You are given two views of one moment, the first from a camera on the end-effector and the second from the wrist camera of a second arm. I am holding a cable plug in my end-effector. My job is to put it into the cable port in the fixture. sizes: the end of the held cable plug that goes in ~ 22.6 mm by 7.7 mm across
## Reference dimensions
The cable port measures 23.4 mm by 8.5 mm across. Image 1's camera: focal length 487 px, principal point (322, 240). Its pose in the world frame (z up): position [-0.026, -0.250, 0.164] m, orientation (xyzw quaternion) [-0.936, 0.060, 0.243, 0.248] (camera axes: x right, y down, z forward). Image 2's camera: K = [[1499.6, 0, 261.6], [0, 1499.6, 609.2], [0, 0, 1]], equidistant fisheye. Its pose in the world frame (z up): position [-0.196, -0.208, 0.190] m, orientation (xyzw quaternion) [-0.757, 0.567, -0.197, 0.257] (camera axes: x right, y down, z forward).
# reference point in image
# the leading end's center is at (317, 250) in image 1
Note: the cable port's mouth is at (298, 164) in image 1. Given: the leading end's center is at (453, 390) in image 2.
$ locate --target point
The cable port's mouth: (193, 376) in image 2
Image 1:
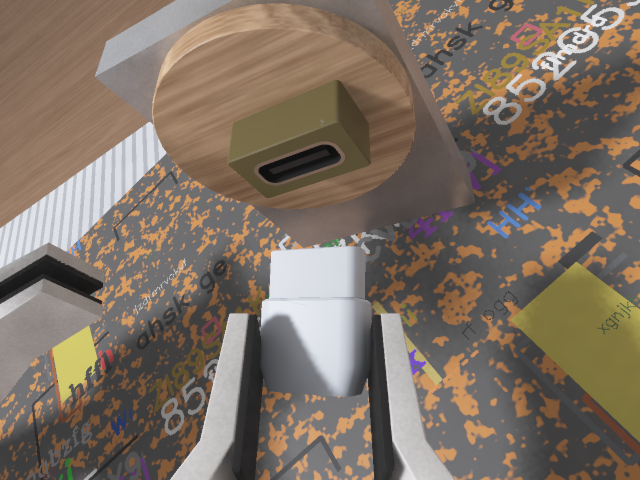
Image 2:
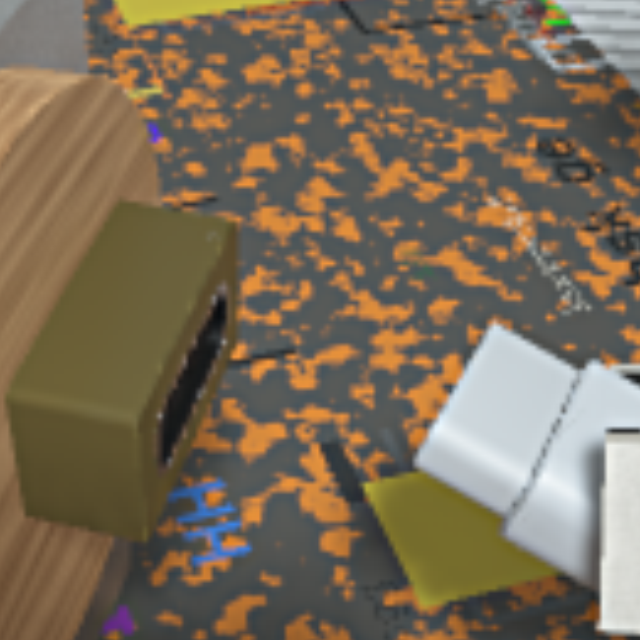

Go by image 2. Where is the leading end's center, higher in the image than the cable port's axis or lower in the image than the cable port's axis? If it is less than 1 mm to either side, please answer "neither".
Higher
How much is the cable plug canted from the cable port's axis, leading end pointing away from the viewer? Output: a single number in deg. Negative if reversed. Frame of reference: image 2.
-4
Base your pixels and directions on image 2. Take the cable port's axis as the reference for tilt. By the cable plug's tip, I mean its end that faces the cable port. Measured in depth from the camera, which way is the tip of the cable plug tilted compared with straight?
Toward the camera
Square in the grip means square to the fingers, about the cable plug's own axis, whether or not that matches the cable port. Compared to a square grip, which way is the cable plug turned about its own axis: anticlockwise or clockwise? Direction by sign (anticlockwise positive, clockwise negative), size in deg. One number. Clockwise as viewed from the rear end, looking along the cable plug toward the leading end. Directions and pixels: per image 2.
24
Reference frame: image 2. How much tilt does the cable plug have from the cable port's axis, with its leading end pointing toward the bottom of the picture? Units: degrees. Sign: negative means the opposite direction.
-18
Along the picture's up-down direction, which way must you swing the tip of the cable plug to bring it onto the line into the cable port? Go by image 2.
Downward
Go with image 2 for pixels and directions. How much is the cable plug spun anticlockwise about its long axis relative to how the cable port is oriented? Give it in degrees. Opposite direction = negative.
-5
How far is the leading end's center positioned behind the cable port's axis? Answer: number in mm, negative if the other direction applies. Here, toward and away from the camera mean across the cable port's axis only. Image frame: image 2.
4.4
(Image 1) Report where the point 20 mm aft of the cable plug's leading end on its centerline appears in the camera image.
(315, 337)
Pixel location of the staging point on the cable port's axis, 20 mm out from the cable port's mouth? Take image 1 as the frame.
(296, 228)
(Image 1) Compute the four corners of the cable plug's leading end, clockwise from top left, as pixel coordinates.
(267, 250), (356, 245), (368, 251), (282, 255)
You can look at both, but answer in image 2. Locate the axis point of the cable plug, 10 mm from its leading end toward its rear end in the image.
(532, 435)
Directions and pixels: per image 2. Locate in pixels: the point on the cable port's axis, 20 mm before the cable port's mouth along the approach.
(371, 413)
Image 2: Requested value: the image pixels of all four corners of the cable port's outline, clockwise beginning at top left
(224, 281), (225, 337), (161, 477), (157, 421)
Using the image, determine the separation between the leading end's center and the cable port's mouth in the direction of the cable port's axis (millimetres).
27.8
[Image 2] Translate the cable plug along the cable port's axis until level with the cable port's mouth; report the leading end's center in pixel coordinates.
(210, 340)
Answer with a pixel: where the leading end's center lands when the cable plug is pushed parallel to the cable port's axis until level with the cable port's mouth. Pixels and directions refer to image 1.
(318, 157)
